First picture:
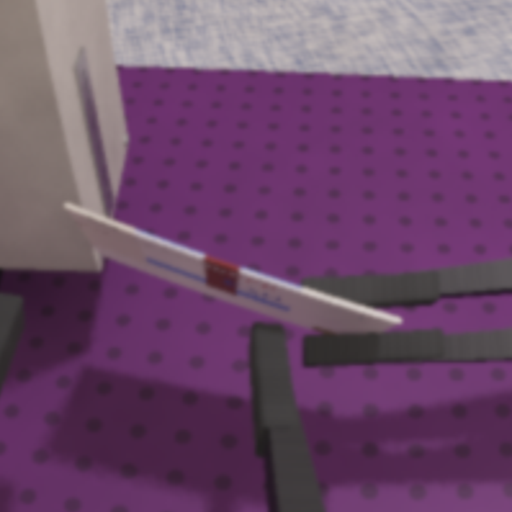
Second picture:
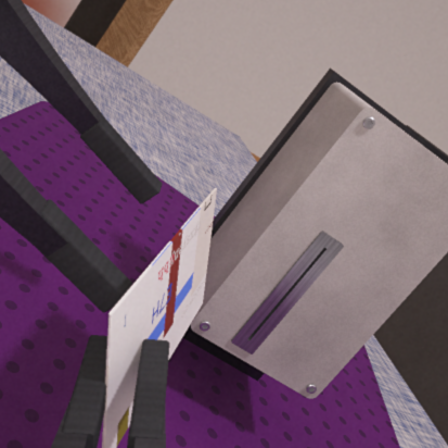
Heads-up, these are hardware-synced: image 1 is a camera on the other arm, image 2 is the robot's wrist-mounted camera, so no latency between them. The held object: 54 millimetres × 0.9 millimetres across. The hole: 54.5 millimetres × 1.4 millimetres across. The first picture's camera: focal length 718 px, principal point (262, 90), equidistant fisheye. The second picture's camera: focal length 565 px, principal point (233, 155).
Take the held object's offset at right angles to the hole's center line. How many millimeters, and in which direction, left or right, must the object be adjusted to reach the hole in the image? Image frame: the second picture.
29 mm, right
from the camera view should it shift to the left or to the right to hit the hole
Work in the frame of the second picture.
to the right
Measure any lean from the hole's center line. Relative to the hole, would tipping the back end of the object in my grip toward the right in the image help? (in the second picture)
Yes
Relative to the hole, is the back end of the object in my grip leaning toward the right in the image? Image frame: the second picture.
No
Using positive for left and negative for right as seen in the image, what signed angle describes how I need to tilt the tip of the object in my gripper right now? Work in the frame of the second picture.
19.9°
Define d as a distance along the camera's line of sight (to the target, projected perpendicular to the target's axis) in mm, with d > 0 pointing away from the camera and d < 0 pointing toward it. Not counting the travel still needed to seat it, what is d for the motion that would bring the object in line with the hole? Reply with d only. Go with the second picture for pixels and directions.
30
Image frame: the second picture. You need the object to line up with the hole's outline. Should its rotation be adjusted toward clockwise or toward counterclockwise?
It should be adjusted toward clockwise.
